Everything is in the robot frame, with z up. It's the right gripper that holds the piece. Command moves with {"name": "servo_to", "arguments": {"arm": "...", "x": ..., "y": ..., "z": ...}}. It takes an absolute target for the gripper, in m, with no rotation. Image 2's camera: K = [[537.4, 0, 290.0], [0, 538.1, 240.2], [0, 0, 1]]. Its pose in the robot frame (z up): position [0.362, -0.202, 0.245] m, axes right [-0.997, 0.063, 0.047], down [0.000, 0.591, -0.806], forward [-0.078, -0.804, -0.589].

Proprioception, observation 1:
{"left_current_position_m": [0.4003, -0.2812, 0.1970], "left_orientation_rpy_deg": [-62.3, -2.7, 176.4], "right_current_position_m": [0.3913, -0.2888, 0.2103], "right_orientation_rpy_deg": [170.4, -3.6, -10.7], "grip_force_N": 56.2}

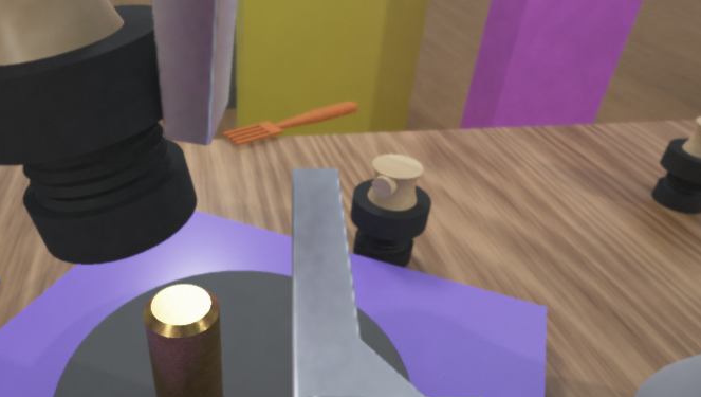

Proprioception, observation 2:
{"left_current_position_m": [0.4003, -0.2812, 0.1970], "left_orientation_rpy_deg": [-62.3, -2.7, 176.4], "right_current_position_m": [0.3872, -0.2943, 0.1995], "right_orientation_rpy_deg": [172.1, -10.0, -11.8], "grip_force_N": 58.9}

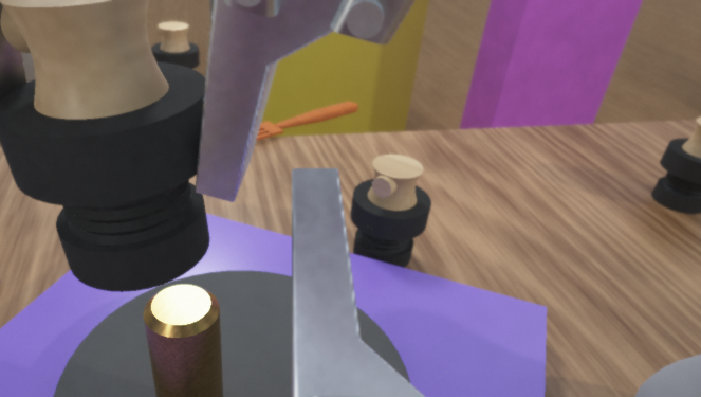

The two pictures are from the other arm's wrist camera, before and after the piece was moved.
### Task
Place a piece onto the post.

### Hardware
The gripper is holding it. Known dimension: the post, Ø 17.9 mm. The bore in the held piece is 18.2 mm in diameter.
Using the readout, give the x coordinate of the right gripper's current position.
0.3872 m

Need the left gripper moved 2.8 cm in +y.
{"name": "servo_to", "arguments": {"arm": "left", "x": 0.4003, "y": -0.2532, "z": 0.1970}}

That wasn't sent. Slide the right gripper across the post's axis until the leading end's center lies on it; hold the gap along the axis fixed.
{"name": "servo_to", "arguments": {"arm": "right", "x": 0.3804, "y": -0.2964, "z": 0.1995}}
